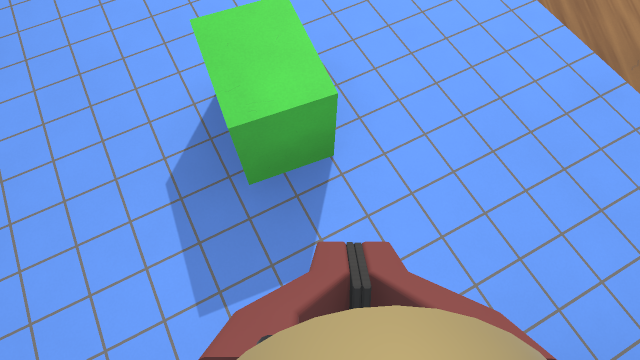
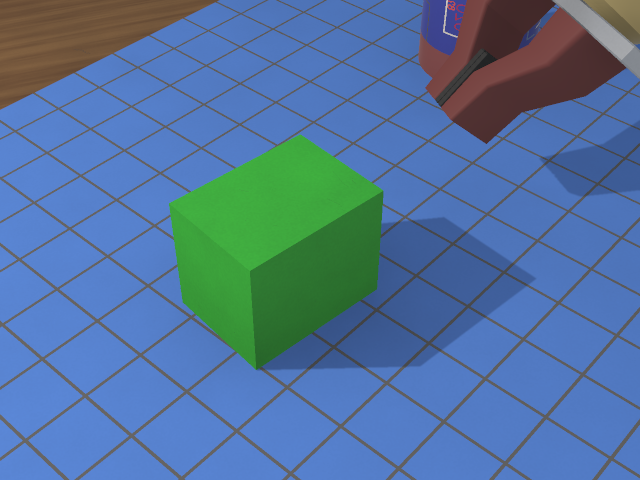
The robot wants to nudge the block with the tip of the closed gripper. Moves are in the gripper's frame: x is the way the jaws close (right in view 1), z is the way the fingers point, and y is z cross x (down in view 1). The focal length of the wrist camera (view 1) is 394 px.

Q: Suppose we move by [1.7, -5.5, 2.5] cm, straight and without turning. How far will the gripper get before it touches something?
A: All the way
